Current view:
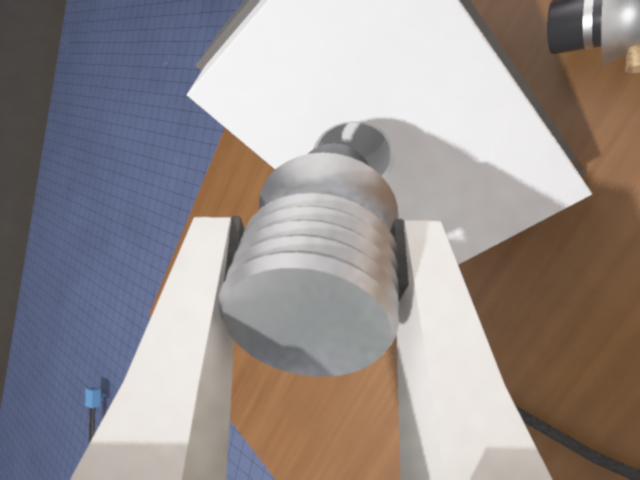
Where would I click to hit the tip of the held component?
(335, 174)
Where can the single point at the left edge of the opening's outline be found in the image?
(315, 158)
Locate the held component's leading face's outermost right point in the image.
(369, 176)
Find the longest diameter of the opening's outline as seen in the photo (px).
75 px
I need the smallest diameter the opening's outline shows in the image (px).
64 px
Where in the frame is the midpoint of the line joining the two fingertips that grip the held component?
(317, 228)
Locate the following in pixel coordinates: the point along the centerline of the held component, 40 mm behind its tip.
(311, 296)
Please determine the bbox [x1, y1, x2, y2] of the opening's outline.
[315, 124, 390, 189]
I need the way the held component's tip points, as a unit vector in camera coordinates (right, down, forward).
[0.13, -0.65, 0.75]
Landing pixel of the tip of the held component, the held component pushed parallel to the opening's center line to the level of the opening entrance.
(336, 148)
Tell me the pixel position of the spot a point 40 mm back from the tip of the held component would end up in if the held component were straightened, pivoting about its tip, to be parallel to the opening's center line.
(328, 302)
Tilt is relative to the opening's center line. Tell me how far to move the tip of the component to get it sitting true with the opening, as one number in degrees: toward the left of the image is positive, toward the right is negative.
4°
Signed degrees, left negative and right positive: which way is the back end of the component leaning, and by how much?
-4°
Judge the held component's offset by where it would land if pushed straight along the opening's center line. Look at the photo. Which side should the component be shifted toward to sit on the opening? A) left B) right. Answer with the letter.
B
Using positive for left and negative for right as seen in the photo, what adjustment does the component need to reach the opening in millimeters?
-4.4 mm
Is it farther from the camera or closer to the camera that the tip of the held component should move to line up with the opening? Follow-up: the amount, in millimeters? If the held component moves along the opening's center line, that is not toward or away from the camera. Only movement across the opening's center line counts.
Farther, 3.2 mm
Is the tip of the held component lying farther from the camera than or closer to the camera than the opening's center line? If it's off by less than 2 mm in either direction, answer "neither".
Closer
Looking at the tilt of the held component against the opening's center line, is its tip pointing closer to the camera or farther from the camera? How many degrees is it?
Farther, 2°
